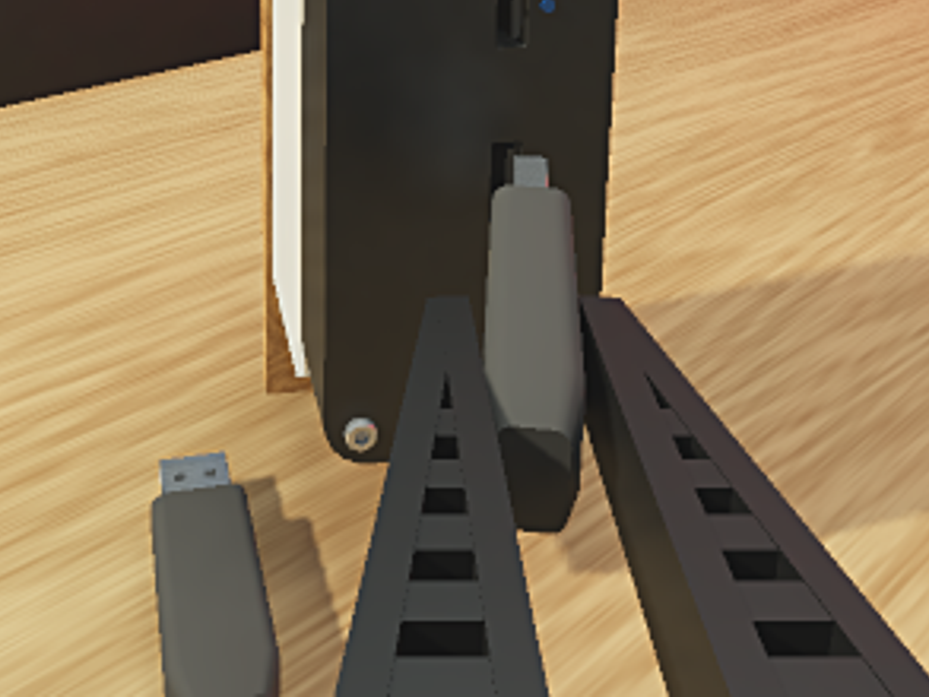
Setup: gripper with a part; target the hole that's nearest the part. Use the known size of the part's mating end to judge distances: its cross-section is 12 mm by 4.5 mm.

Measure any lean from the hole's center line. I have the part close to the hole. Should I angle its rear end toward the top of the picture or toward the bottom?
Top
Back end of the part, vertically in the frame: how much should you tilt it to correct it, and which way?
4.4°, up
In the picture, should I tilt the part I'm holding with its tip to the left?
Yes
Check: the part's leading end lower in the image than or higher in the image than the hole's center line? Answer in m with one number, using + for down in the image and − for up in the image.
-0.002
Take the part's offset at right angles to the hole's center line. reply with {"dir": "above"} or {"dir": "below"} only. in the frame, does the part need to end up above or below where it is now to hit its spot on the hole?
{"dir": "below"}
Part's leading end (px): [529, 195]
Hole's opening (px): [505, 181]
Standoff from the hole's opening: 0.009 m
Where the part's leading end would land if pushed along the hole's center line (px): [507, 170]
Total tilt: 19.7°
